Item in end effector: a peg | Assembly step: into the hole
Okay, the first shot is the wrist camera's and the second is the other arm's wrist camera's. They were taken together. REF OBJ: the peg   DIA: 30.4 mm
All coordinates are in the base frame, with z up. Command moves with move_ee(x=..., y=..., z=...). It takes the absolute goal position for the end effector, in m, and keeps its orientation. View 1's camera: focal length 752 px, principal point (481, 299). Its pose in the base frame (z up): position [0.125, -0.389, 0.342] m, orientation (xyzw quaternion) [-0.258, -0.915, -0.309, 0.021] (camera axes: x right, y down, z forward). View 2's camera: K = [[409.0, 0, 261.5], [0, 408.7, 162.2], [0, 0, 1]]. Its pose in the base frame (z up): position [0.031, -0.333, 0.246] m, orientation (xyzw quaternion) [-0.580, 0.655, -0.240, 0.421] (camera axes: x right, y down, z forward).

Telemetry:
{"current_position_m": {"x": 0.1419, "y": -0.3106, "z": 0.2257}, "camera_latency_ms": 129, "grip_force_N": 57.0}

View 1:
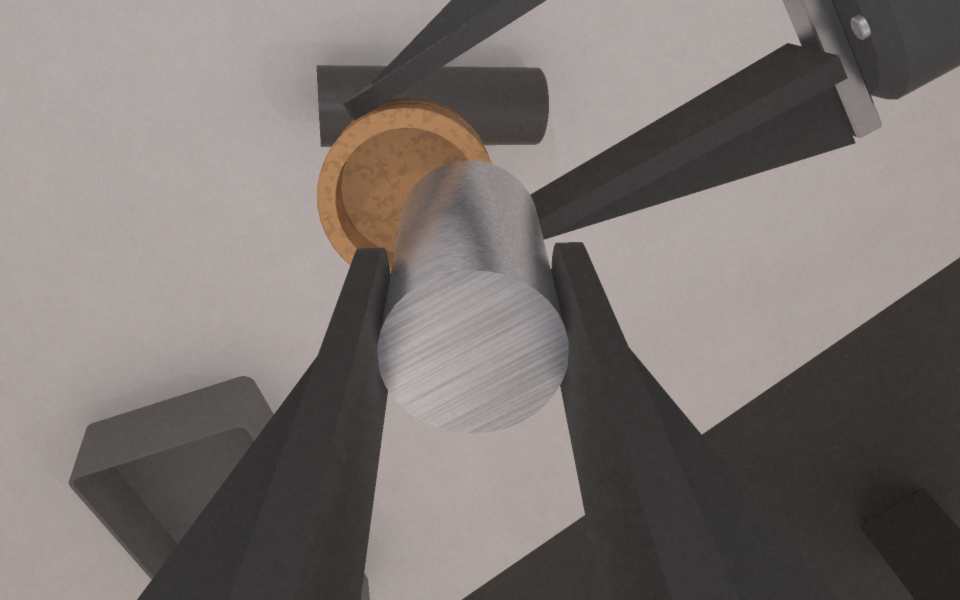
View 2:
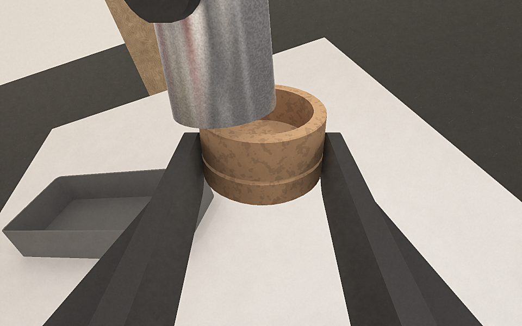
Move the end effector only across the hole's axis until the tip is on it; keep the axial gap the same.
move_ee(x=0.1511, y=-0.3210, z=0.2228)
